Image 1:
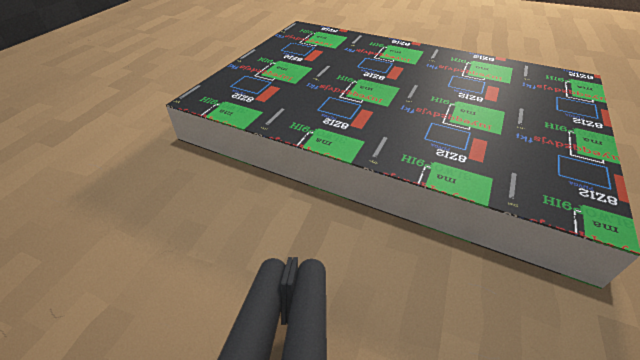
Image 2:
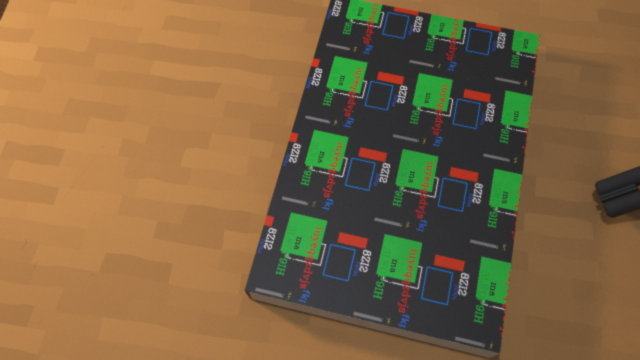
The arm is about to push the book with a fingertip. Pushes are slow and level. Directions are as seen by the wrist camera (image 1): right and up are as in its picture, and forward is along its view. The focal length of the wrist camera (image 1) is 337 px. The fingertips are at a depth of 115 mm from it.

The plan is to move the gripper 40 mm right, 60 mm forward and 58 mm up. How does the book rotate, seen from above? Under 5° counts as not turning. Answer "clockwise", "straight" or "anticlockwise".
straight

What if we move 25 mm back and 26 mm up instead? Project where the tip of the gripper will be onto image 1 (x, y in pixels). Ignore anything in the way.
(285, 201)

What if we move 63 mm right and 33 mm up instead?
(478, 178)

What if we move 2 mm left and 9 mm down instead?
(286, 302)
